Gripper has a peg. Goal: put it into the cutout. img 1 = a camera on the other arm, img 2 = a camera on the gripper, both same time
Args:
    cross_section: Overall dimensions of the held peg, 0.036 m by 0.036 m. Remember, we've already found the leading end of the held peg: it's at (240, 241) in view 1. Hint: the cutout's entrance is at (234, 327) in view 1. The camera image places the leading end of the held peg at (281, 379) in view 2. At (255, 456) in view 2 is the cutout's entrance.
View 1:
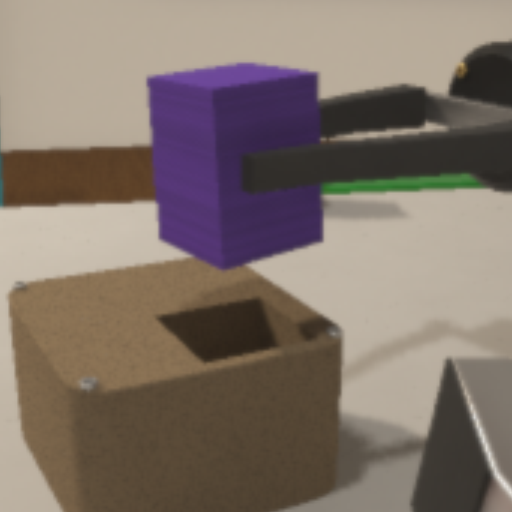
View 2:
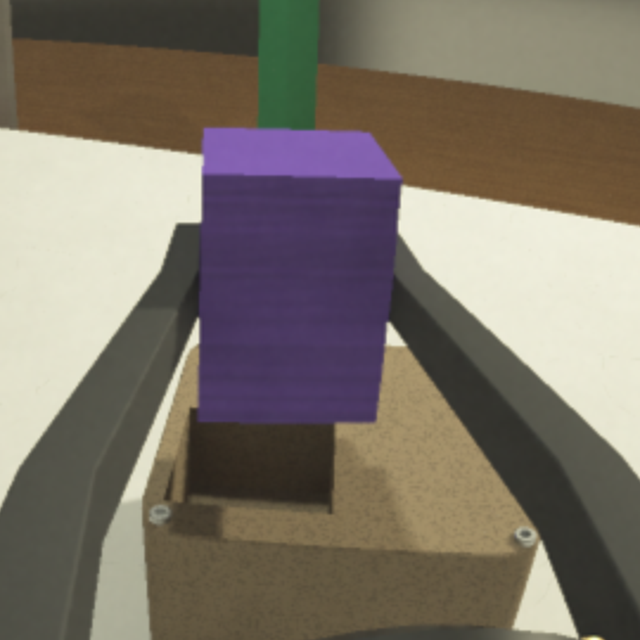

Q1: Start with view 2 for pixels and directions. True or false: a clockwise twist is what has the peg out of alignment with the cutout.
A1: False
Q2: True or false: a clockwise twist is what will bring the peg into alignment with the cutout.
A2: True
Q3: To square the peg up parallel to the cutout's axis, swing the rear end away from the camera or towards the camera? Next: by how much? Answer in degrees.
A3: towards, 3°
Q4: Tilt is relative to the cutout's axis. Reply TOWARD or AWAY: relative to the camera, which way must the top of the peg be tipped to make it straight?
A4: TOWARD
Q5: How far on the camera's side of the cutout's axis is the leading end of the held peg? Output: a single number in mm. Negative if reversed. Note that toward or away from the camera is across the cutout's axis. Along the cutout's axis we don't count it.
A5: 5
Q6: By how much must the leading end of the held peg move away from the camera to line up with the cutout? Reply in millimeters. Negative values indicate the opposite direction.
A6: 5
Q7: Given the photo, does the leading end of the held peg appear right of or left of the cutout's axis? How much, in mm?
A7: right, 5 mm
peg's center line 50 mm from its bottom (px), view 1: (231, 77)
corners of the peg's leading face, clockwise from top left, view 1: (159, 240), (254, 215), (323, 241), (223, 271)
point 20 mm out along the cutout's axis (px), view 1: (234, 266)
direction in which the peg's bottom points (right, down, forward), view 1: [0.05, 0.96, 0.27]
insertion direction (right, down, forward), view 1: [-0.01, 0.97, 0.25]
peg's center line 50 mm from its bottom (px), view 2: (294, 155)
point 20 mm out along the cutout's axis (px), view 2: (257, 387)
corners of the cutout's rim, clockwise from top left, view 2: (189, 406), (335, 417), (332, 514), (163, 500)
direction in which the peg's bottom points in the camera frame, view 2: [-0.02, 0.93, 0.37]
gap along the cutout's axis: 26 mm
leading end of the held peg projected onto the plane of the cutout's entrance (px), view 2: (277, 470)
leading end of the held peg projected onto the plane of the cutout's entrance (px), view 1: (239, 318)
